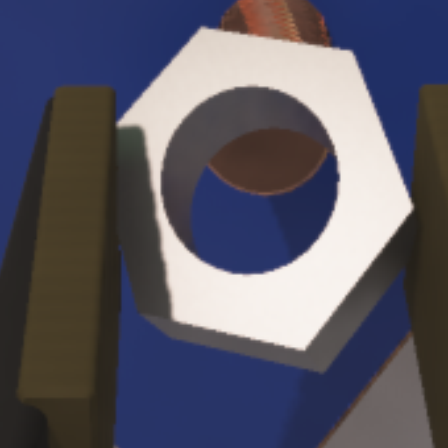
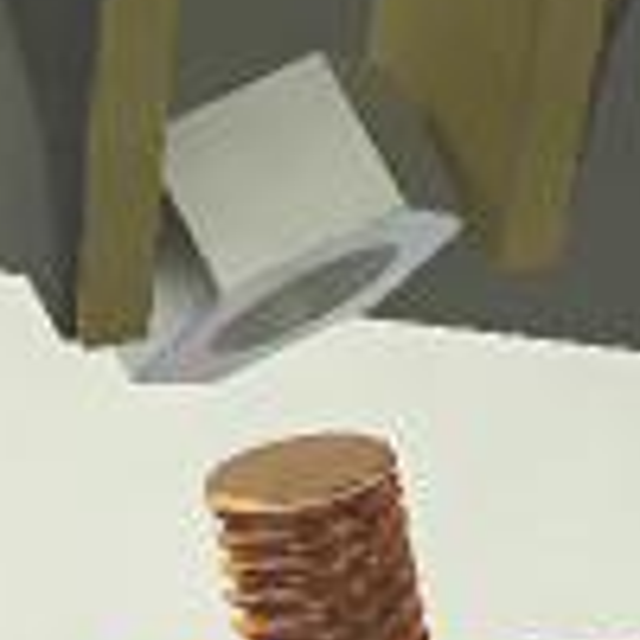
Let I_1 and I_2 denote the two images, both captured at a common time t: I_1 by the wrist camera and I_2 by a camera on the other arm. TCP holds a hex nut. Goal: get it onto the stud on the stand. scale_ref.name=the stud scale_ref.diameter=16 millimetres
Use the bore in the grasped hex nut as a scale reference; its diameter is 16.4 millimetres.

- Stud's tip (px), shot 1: (262, 125)
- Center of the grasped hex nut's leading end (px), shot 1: (272, 213)
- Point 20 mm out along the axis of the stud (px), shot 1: (252, 190)
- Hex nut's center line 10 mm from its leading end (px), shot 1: (255, 186)
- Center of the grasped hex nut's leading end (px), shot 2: (303, 300)
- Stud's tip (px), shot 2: (297, 465)
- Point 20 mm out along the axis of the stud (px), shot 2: (250, 225)
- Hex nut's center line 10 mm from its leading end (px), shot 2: (243, 190)
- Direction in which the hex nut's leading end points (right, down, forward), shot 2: [0.43, 0.87, -0.24]
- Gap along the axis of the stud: 14 mm
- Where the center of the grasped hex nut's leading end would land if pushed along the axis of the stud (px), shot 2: (336, 472)
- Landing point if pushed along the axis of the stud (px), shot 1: (277, 164)

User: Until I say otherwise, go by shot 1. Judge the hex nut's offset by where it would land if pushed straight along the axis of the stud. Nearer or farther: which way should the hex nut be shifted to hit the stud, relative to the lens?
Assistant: Nearer

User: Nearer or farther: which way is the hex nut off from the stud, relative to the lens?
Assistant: Farther

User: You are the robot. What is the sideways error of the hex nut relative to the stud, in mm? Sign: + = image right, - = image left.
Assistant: +2 mm

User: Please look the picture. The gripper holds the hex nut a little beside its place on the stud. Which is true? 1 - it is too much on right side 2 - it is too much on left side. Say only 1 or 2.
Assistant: 1

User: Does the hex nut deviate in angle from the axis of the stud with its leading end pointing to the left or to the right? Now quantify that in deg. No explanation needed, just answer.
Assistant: Right, 11°

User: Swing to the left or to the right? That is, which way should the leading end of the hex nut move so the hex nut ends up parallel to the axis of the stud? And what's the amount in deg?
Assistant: Left, 11°

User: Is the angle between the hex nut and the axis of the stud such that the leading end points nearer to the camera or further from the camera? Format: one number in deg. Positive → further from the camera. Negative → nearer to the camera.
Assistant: 32

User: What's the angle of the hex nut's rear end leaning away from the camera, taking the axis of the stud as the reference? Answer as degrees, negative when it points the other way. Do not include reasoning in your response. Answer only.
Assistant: -32

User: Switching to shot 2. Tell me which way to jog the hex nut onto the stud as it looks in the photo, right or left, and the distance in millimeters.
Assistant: Left, 3 millimeters

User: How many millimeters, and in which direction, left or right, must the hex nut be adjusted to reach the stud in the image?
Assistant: 3 mm, left

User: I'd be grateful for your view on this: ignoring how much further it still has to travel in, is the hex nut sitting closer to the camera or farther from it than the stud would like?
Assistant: closer

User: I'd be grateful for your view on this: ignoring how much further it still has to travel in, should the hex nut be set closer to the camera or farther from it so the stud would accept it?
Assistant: farther
